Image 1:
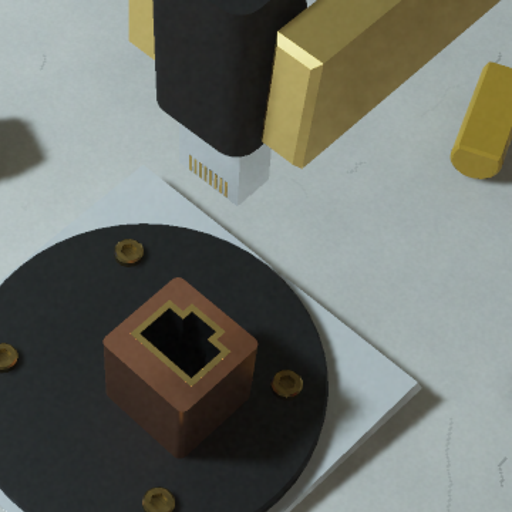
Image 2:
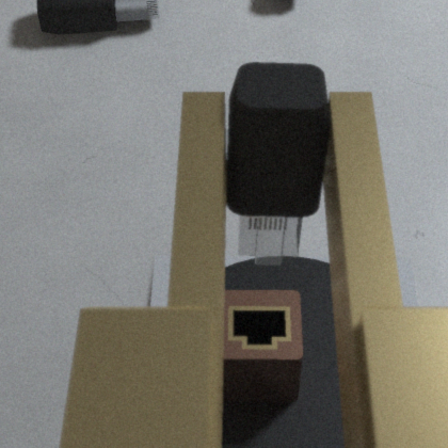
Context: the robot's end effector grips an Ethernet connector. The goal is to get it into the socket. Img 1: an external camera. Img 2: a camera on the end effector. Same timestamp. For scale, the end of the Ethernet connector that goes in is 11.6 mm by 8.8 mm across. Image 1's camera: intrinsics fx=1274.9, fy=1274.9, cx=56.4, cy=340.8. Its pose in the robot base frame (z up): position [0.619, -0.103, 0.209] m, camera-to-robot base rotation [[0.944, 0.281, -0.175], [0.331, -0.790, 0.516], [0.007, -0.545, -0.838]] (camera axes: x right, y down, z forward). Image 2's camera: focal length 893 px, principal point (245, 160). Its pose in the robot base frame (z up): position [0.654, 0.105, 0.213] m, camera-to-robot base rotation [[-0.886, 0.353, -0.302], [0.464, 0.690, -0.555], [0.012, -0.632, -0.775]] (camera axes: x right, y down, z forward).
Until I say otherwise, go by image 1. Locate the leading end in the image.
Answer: (223, 172)
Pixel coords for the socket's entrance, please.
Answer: (180, 342)
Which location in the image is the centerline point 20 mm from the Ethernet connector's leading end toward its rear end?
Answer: (226, 80)
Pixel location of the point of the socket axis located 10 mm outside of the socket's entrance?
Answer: (181, 312)
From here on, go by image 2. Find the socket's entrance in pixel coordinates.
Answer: (259, 323)
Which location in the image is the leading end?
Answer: (267, 244)
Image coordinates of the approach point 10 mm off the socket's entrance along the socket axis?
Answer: (260, 298)
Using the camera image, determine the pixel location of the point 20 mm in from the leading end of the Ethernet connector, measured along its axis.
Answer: (273, 172)
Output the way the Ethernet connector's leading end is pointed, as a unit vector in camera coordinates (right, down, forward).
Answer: [-0.04, 0.71, 0.70]
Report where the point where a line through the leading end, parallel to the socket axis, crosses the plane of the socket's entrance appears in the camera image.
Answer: (262, 354)
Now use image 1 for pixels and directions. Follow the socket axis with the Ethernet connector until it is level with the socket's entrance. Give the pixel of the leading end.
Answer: (211, 311)
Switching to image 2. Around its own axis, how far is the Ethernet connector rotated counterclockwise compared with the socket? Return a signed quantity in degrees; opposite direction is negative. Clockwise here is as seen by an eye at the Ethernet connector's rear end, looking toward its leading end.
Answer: 0.0
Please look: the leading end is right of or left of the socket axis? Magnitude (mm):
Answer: 1.0 mm right
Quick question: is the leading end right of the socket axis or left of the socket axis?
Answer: Right
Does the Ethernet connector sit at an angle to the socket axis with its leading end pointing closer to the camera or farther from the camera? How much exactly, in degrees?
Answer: 1.4° closer
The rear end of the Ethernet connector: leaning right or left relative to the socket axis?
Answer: Right
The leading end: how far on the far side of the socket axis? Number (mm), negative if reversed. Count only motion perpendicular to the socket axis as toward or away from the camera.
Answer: -8.2
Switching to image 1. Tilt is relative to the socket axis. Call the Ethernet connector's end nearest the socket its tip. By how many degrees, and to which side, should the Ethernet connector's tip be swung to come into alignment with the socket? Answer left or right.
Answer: 2.0 degrees, left
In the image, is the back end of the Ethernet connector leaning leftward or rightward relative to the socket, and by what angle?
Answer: Leftward, 2.0°
